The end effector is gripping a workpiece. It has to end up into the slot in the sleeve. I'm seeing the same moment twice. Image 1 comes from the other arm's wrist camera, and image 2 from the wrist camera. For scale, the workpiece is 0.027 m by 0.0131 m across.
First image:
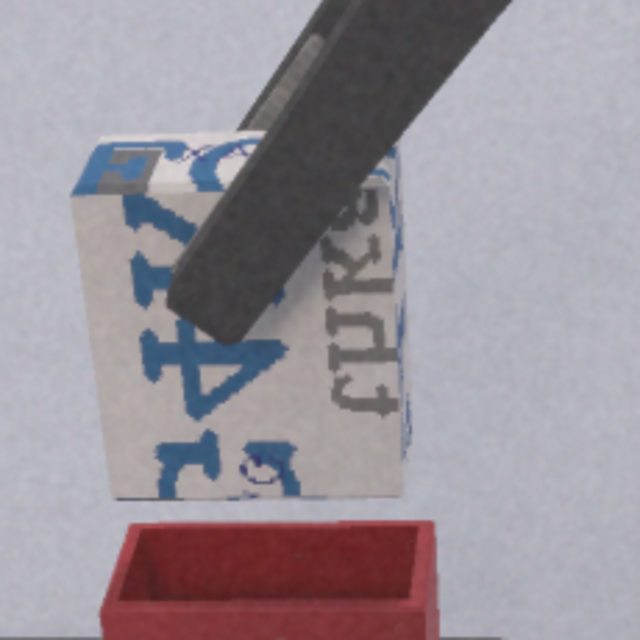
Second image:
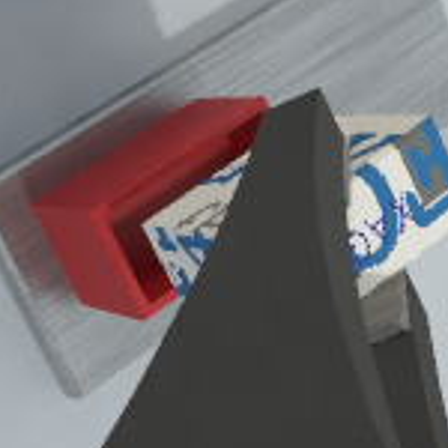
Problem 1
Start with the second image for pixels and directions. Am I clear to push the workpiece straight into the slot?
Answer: Yes. It's lined up and straight, so slide it straight in.
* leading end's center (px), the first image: (265, 469)
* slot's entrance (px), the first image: (270, 562)
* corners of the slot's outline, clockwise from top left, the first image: (141, 528), (419, 526), (409, 599), (117, 600)
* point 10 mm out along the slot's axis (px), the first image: (262, 470)
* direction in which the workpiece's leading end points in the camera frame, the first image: [0.07, 0.81, 0.58]
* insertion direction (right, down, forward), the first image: [0.07, 0.81, 0.58]
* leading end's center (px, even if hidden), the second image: (243, 210)
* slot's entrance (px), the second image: (207, 204)
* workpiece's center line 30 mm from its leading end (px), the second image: (375, 224)
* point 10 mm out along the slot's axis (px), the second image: (244, 208)
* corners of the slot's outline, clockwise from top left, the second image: (103, 215), (262, 110), (302, 194), (149, 305)
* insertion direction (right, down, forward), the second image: [-0.56, 0.12, 0.82]
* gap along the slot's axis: 10.0 mm
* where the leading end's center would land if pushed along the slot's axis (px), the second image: (206, 207)
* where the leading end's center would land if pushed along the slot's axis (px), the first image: (273, 561)
